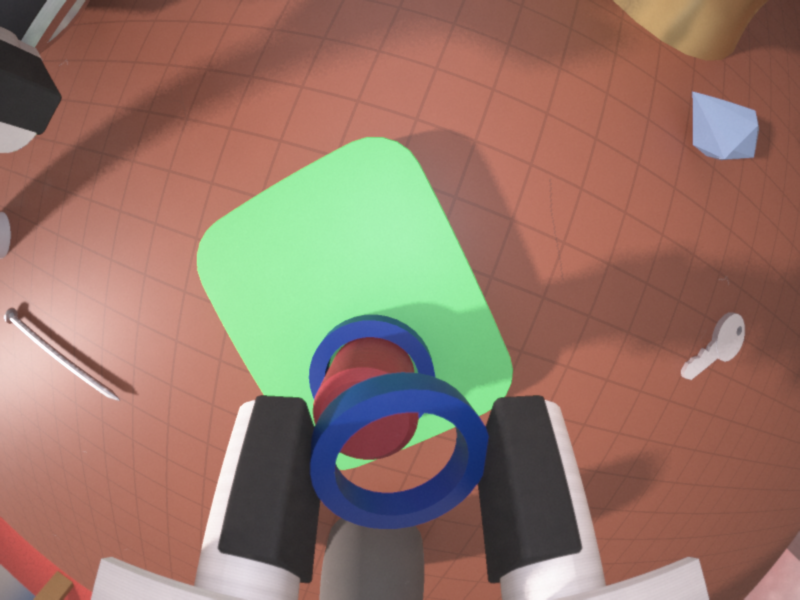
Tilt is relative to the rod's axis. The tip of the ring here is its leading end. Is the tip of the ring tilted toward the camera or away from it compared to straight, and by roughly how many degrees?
Toward the camera, 2°

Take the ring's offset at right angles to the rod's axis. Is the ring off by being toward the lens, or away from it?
Away from the lens, 1.8 mm.

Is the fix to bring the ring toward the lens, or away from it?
Toward the lens, 1.8 mm.

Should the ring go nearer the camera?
Yes

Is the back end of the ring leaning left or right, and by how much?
Right, 12°

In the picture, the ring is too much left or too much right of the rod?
Too much right

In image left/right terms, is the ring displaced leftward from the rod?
No
